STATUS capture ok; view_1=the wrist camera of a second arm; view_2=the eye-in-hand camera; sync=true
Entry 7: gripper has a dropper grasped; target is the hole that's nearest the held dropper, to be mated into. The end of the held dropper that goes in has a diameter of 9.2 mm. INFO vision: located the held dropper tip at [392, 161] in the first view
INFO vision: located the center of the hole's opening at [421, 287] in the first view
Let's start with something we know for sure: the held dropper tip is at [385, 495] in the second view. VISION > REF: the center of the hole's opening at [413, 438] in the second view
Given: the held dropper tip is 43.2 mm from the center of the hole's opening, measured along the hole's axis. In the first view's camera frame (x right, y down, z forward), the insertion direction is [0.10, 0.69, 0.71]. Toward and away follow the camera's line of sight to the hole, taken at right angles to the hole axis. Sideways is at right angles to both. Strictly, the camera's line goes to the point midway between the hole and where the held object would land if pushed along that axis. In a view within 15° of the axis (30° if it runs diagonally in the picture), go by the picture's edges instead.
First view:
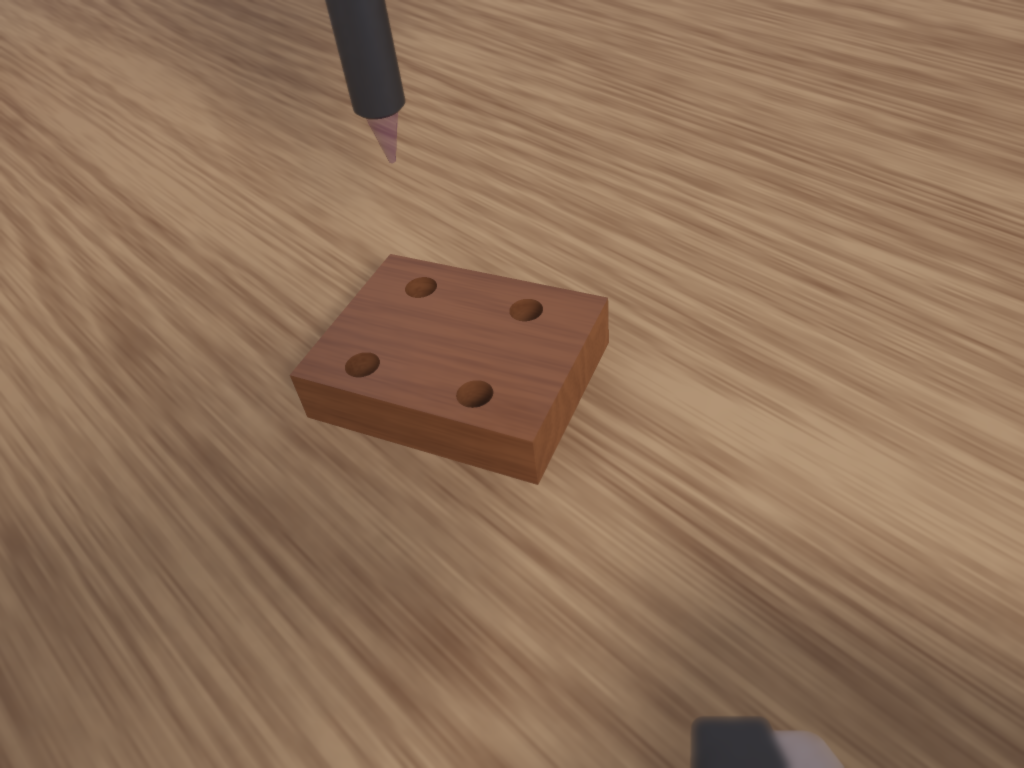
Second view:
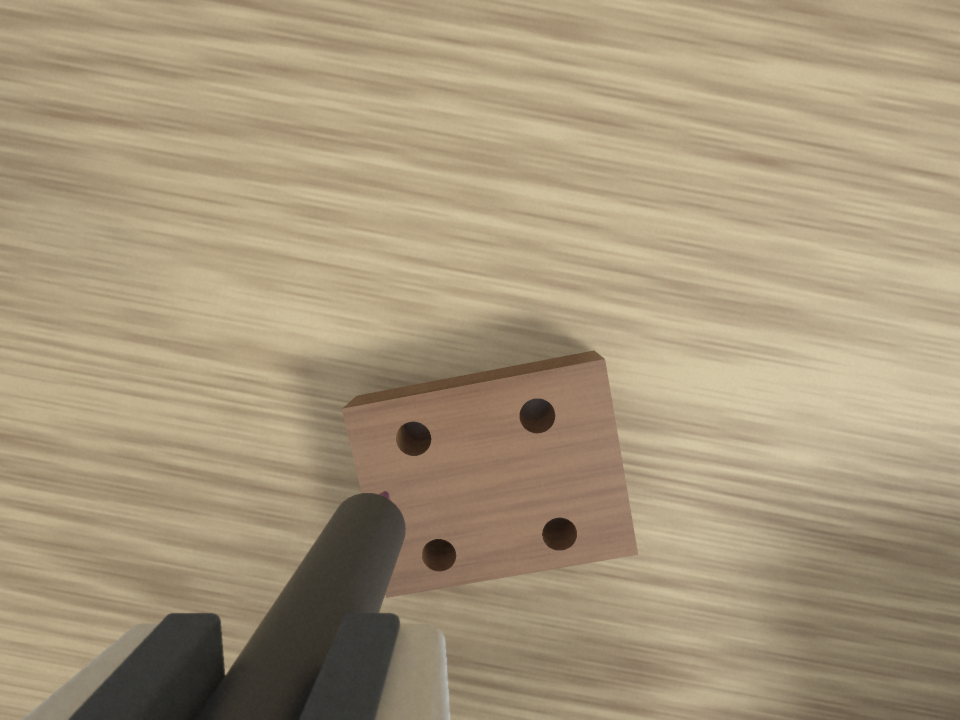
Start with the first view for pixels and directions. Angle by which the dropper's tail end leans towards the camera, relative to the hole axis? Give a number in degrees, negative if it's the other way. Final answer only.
-0.1
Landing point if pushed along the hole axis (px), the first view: [421, 286]
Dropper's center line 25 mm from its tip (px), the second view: [357, 550]

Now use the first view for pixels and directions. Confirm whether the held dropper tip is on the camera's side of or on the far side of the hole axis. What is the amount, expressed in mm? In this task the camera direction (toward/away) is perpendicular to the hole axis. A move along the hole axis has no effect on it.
0.2 mm to the far side
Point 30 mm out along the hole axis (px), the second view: [395, 474]
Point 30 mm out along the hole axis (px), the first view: [401, 203]

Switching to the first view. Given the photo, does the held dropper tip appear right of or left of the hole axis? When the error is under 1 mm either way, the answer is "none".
none
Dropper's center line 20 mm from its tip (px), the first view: [376, 90]
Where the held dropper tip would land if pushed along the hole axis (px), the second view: [413, 438]
